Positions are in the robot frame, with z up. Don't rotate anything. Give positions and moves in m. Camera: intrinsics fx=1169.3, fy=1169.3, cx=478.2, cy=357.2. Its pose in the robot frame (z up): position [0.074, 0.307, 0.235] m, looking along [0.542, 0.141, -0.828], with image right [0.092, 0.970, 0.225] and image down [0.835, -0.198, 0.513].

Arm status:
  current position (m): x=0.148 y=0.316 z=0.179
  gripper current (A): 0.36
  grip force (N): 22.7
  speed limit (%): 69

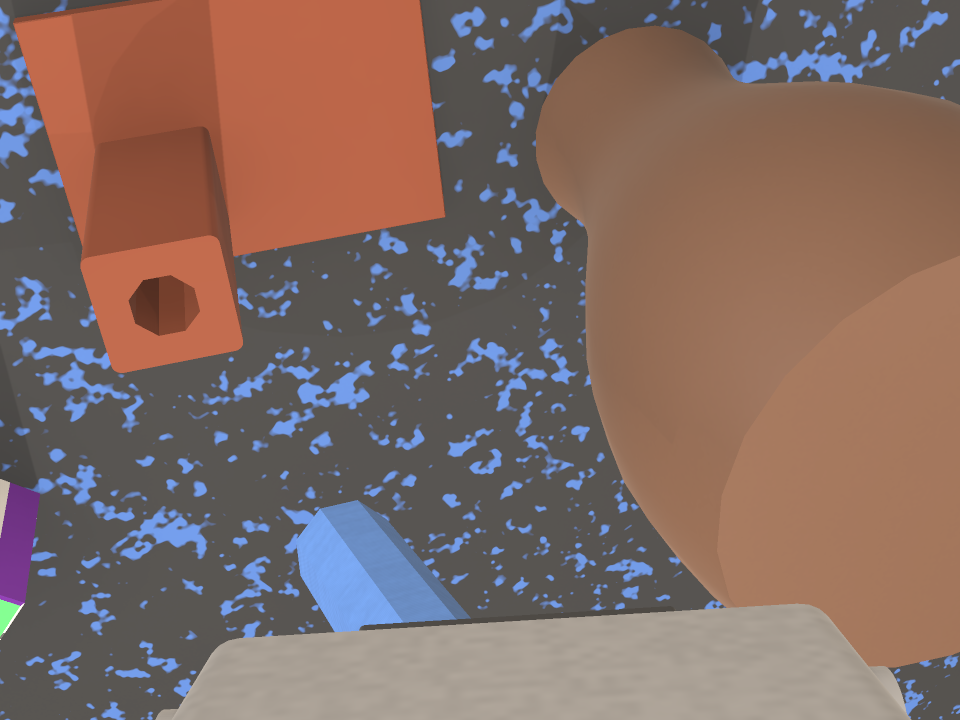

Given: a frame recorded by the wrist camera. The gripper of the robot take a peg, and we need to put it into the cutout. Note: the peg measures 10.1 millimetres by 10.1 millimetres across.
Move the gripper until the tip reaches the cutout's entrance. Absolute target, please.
x=0.159 y=0.294 z=0.096
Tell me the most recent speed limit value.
69%
